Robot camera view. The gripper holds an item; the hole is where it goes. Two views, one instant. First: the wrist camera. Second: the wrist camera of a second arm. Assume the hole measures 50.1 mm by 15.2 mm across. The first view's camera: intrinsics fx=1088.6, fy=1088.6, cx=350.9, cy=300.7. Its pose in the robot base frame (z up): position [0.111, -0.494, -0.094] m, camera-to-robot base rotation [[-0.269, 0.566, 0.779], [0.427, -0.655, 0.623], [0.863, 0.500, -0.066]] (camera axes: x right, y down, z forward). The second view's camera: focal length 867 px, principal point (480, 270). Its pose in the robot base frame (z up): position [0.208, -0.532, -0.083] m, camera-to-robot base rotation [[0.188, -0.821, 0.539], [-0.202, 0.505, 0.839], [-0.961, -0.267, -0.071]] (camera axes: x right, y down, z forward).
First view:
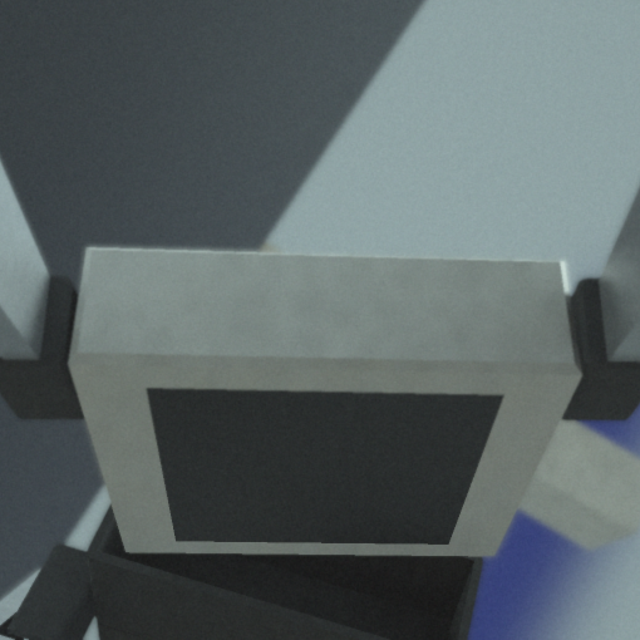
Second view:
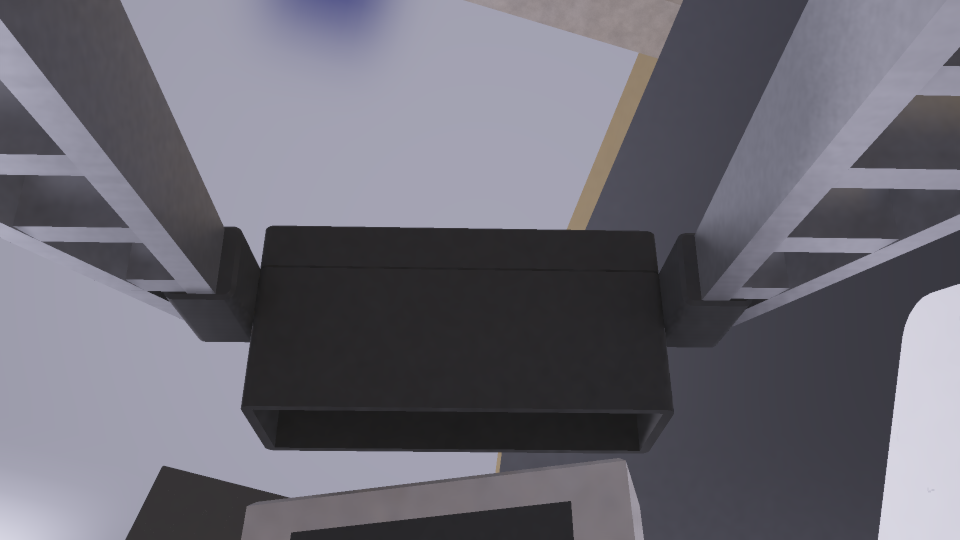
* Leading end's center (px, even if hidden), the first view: (312, 508)
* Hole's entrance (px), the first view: (289, 555)
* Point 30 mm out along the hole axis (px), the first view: (305, 426)
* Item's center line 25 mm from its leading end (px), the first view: (319, 423)
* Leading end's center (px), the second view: (443, 500)
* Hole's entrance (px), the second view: (458, 431)
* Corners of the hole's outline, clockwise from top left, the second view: (251, 409), (663, 413), (639, 450), (274, 447)
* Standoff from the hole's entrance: 8.1 mm
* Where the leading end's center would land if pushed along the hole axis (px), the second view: (445, 439)
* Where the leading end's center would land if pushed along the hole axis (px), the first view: (307, 539)
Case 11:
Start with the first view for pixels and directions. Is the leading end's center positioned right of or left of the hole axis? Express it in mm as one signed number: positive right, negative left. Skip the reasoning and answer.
2.3
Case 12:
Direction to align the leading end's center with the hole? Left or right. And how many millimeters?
2.3 mm left
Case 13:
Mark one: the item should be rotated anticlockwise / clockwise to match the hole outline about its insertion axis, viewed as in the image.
clockwise
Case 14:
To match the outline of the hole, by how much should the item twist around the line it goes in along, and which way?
Clockwise, 17°.
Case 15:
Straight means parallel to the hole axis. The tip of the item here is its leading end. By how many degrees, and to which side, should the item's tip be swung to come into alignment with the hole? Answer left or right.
2 degrees, left
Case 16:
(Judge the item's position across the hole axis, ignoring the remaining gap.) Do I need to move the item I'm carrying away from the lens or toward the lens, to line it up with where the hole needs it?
I need to move it toward the lens.
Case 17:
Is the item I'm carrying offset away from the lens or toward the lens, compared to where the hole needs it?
It's offset away from the lens.
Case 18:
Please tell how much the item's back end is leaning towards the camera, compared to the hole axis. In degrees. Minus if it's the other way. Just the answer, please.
10
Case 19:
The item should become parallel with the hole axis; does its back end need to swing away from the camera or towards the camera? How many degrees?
10 degrees away
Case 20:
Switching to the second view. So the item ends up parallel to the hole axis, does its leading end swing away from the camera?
No
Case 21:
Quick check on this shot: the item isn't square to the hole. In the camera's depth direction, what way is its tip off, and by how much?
Away from the camera, 10°
